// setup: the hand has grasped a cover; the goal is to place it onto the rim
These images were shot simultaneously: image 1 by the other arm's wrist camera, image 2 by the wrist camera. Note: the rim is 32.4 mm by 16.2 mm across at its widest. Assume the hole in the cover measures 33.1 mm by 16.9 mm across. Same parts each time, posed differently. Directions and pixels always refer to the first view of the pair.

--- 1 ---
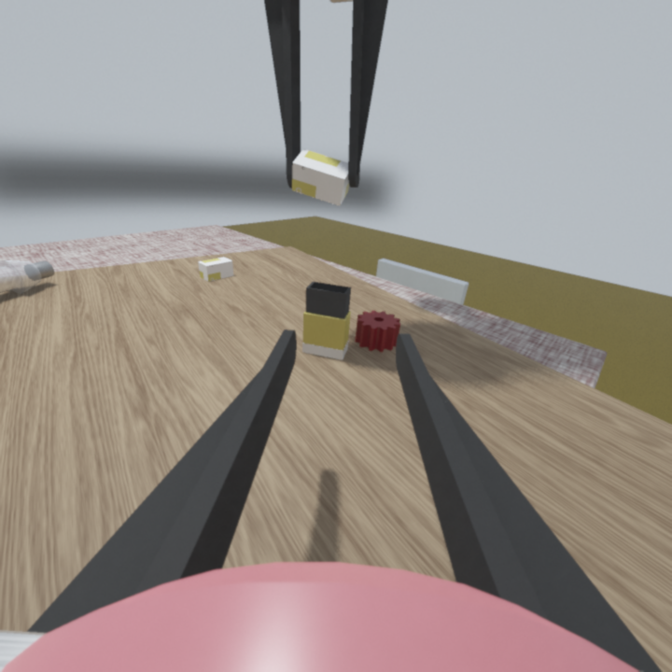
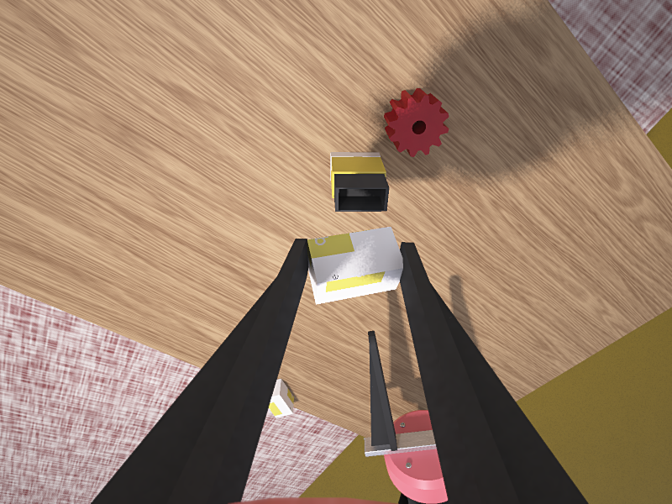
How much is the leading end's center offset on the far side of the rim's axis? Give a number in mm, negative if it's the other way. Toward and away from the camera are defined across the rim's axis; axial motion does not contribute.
14.9
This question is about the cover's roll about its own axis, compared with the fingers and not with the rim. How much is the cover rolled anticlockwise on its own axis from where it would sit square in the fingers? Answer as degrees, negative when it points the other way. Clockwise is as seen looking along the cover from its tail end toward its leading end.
-6
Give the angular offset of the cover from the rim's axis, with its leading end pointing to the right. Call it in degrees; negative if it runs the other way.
-4

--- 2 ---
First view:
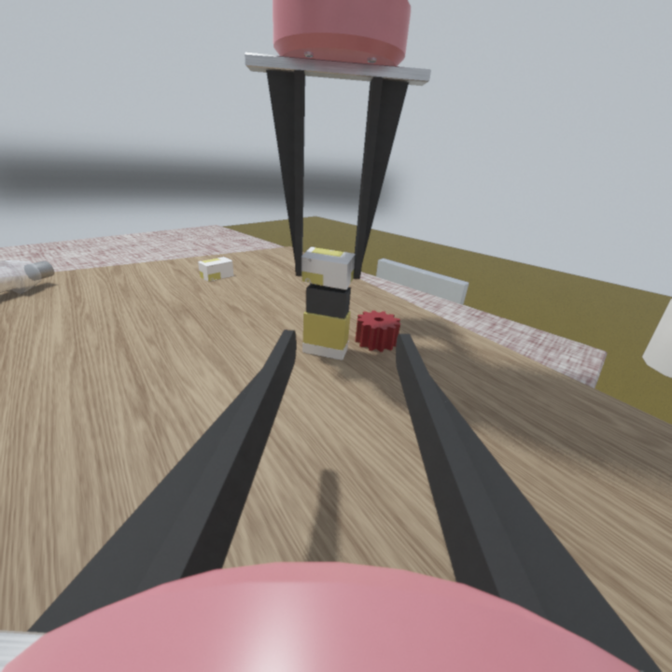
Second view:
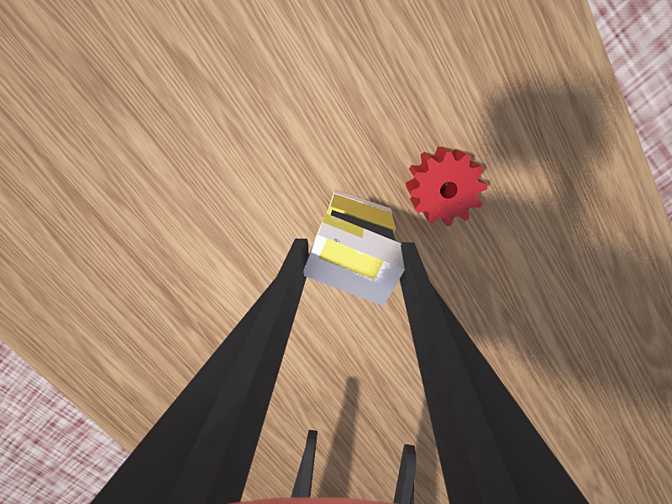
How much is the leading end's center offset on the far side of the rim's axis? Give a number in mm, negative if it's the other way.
3.2
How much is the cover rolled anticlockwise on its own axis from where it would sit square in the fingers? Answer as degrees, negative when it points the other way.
-21
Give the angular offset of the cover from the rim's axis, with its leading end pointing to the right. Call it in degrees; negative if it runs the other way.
3
